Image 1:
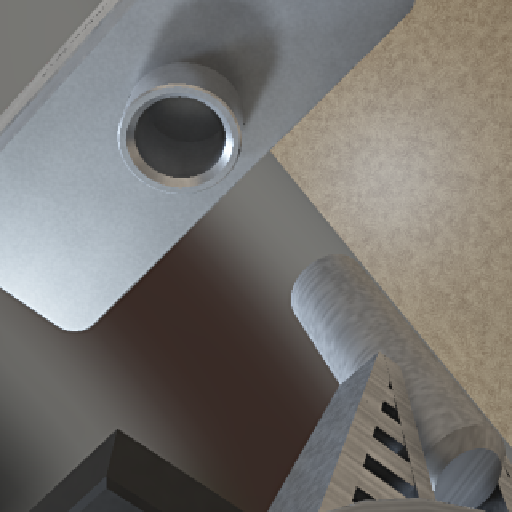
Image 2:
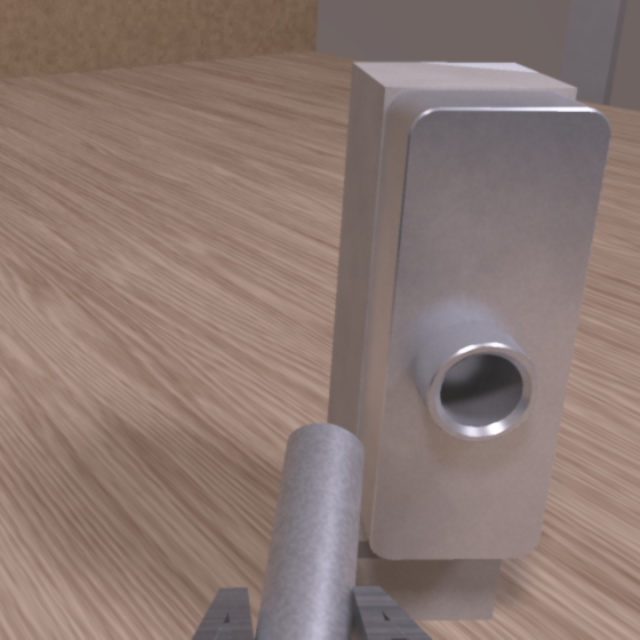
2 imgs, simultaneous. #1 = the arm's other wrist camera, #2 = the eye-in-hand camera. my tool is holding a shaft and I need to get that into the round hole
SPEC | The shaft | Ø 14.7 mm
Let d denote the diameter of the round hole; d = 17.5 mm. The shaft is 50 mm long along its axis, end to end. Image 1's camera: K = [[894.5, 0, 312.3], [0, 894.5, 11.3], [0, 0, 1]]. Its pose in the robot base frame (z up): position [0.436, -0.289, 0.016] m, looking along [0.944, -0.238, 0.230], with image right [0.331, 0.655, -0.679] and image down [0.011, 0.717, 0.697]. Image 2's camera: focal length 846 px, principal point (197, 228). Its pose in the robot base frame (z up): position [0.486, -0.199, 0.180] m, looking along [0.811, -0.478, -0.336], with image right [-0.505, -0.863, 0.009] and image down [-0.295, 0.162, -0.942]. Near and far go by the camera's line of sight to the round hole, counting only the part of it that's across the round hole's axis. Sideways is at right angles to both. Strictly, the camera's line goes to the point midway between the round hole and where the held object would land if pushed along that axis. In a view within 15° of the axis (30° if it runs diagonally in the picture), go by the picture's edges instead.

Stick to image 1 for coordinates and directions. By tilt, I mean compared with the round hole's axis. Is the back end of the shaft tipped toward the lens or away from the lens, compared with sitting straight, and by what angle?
Toward the lens, 5°
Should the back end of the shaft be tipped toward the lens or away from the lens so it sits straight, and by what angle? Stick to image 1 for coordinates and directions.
Away from the lens, 5°
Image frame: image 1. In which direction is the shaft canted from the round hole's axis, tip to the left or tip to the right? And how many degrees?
21° left
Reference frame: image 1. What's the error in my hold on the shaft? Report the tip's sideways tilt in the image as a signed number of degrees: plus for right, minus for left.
-21°
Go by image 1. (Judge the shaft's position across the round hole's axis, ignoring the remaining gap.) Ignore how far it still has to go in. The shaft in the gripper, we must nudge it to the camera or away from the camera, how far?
To the camera, 20 mm.
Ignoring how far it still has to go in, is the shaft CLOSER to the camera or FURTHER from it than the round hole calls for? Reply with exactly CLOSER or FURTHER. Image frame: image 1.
FURTHER
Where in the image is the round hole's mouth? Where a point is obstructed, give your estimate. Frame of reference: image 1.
(179, 141)
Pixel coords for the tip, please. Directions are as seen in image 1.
(324, 284)
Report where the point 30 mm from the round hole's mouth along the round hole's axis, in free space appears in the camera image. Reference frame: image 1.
(157, 230)
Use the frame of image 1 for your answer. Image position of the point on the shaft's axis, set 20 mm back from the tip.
(371, 350)
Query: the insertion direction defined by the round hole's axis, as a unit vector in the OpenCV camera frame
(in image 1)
[-0.03, -0.34, 0.94]
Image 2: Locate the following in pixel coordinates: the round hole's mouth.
(483, 394)
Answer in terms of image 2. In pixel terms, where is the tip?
(326, 441)
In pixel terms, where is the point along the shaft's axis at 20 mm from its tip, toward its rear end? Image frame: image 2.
(315, 531)
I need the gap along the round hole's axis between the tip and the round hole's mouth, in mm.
14
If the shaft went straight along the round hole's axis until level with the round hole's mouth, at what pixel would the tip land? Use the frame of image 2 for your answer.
(314, 403)
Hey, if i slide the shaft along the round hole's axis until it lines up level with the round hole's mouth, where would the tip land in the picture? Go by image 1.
(321, 240)
